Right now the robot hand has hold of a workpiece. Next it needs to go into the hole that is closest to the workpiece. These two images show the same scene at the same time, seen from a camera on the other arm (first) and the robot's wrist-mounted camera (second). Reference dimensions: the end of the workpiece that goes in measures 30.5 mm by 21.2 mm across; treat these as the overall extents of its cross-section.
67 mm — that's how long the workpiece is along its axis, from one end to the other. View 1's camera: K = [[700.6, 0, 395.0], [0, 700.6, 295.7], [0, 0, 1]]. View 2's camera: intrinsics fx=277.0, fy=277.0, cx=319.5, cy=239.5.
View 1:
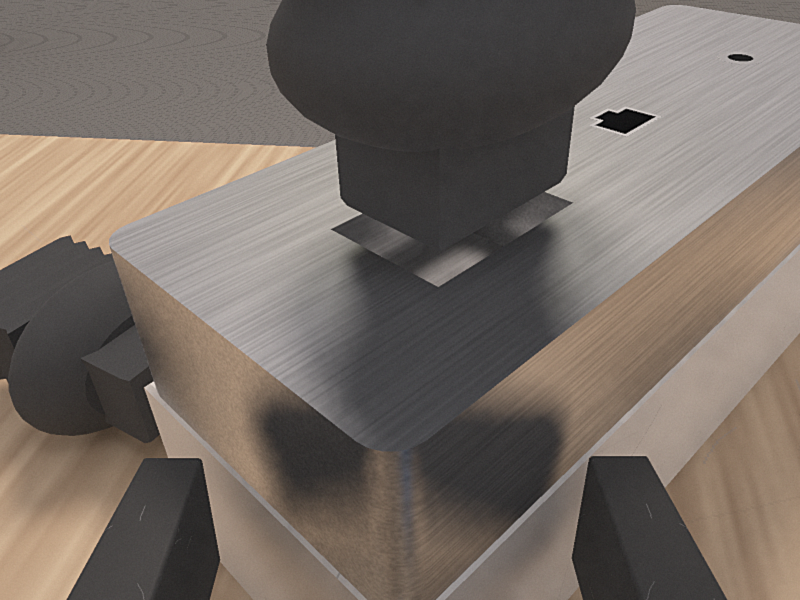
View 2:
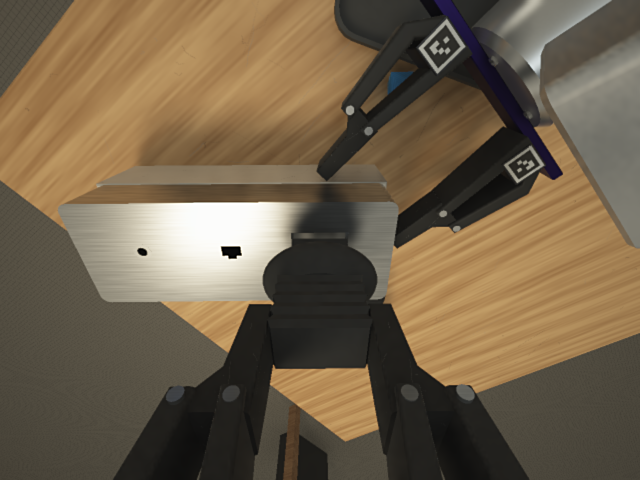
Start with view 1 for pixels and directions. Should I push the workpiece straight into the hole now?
Yes. It's lined up and straight, so guide it straight in.
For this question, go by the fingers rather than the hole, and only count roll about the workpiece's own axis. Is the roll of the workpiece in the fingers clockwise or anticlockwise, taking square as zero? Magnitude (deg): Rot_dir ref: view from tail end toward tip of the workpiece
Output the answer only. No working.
0.0 degrees
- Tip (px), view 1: (455, 194)
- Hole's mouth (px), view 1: (454, 215)
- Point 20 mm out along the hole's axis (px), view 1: (455, 97)
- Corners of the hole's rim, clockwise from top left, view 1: (330, 229), (465, 162), (573, 202), (438, 286)
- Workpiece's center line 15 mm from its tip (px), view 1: (457, 104)
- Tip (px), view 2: (319, 253)
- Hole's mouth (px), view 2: (319, 250)
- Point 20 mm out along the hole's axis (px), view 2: (320, 269)
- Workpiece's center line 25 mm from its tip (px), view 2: (319, 279)
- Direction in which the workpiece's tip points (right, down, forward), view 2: [0.00, -0.49, 0.87]
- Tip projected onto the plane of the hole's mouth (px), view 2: (319, 249)
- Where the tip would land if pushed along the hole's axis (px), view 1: (455, 216)
